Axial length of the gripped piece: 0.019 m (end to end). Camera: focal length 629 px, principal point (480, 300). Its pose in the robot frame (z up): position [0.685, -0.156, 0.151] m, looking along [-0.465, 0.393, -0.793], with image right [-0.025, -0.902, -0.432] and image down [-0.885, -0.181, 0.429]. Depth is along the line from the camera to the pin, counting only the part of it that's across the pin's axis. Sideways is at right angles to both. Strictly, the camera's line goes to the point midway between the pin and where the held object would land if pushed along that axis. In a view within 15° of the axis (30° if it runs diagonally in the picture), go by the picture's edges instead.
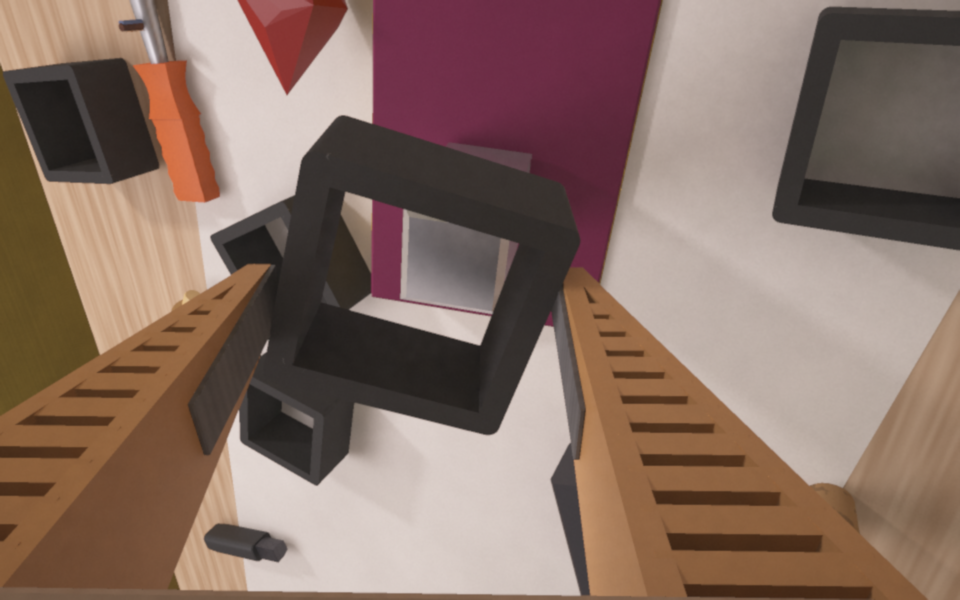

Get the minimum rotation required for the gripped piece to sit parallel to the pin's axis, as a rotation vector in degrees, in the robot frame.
[-9, 0, 0]
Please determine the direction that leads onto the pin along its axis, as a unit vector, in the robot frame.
[0.04, 0.28, -0.96]
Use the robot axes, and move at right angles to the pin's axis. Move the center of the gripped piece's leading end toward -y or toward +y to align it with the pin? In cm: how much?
0.21 cm -y
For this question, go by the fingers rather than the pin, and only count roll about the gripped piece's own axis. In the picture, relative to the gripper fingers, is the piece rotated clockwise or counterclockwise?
It's rotated clockwise.
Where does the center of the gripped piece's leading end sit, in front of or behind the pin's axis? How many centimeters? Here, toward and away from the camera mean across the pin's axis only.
0.60 cm in front
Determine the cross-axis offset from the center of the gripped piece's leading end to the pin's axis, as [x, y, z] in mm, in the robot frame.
[-7.9, -2.1, -0.9]
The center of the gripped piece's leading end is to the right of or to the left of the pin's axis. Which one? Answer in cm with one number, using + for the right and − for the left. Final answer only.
-0.55
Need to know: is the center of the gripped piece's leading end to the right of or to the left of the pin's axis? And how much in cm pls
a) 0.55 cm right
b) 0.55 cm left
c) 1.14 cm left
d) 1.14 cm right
b
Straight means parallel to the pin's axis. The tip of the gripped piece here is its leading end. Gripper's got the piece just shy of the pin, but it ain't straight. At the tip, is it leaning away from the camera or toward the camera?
Away
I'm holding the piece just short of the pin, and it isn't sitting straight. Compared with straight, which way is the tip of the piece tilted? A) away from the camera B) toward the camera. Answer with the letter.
A
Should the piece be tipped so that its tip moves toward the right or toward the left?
Its tip should move toward the right.
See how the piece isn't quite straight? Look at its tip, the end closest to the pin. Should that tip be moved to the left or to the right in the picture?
Right
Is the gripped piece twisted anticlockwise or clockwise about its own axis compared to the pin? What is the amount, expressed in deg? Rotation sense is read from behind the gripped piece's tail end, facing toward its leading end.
12° clockwise
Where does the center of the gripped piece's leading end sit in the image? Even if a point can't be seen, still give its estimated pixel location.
(423, 253)
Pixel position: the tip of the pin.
(451, 265)
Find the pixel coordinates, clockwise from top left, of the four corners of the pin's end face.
(409, 216), (501, 231), (491, 311), (406, 297)
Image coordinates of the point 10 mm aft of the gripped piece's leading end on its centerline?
(417, 281)
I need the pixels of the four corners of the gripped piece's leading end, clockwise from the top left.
(335, 111), (568, 184), (494, 368), (294, 314)
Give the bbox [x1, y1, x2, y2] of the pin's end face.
[406, 216, 501, 311]
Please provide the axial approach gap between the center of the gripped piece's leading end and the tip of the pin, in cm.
1.14
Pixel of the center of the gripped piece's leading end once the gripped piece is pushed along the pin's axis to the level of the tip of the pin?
(437, 227)
